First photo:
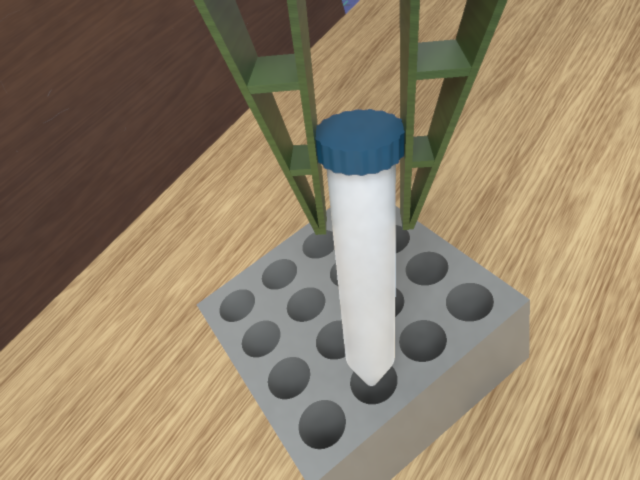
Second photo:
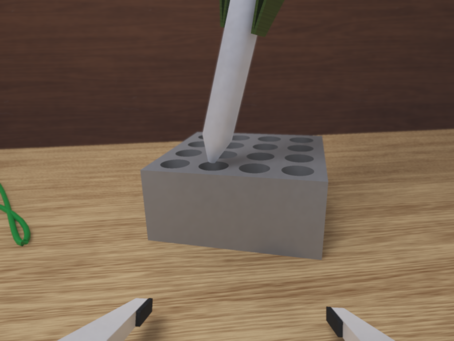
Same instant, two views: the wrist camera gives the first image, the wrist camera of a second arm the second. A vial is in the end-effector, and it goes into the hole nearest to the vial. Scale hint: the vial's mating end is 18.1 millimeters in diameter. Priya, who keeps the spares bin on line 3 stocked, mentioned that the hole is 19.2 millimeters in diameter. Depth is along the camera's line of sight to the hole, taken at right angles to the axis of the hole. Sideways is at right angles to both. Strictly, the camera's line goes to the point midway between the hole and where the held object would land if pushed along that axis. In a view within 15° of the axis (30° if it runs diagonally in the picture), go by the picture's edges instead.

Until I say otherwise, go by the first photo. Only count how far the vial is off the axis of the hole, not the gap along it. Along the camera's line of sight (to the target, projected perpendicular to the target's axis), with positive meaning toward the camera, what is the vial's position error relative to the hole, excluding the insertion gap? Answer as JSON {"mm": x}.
{"mm": 1.1}
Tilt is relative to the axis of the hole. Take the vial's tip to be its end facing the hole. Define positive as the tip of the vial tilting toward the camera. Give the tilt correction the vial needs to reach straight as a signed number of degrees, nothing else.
-3
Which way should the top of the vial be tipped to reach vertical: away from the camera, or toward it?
toward
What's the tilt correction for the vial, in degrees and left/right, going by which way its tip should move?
14° right
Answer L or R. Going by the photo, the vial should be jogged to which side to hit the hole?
R
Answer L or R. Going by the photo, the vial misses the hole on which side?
L
